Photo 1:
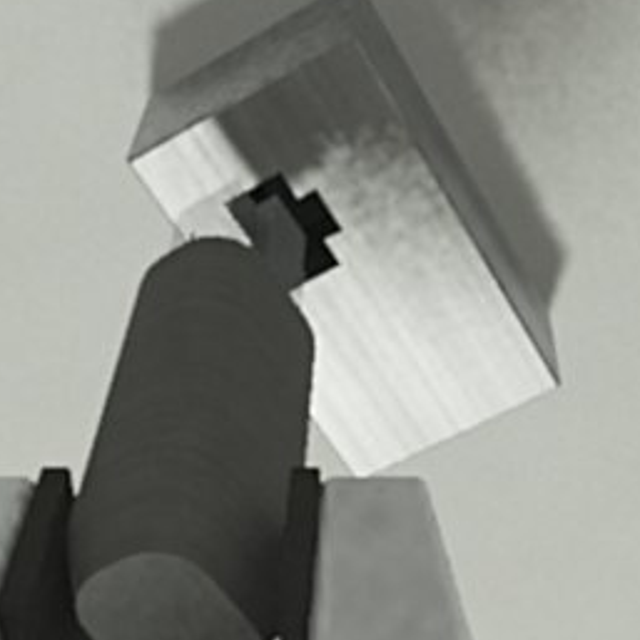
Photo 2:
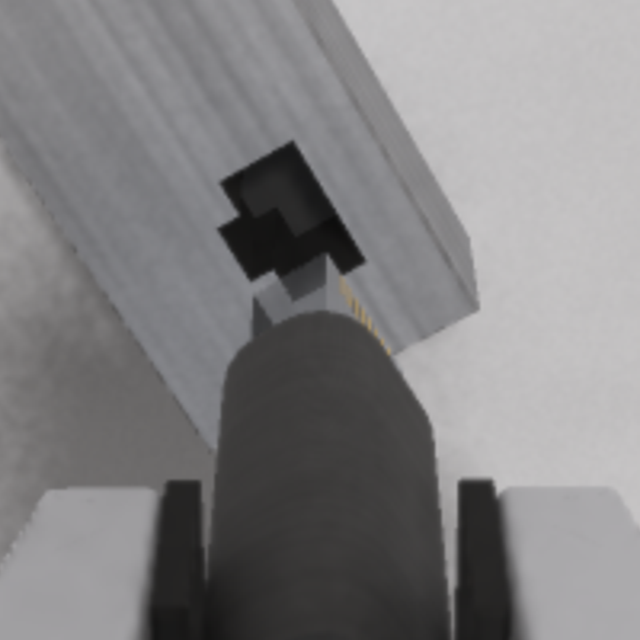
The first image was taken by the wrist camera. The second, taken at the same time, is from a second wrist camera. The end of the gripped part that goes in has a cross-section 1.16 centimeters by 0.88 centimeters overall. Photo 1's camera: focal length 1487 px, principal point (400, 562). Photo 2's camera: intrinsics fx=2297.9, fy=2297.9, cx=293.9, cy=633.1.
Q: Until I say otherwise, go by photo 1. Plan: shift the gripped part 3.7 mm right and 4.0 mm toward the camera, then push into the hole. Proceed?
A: No. That move goes the wrong way. Shift the gripped part 3.7 mm right and 4.0 mm away from the camera. Then push it straight in.

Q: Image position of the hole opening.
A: (283, 234)

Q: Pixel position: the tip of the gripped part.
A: (243, 242)

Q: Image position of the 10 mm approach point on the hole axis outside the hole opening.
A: (276, 279)

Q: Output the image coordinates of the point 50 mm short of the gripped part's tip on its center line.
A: (183, 564)

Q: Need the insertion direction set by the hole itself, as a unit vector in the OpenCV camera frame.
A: [0.00, -0.62, 0.79]

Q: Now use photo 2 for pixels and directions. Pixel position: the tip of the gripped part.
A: (329, 331)

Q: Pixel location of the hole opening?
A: (293, 222)

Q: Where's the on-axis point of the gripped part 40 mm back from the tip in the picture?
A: (330, 583)

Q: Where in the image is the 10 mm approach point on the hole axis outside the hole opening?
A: (292, 268)

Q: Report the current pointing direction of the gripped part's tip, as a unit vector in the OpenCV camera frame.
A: [0.01, -0.51, 0.86]

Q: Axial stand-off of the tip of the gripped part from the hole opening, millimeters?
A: 11.5 mm

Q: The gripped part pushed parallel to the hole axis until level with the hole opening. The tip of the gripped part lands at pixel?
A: (328, 276)

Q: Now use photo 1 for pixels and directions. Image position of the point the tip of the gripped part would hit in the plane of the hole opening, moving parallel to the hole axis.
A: (252, 192)
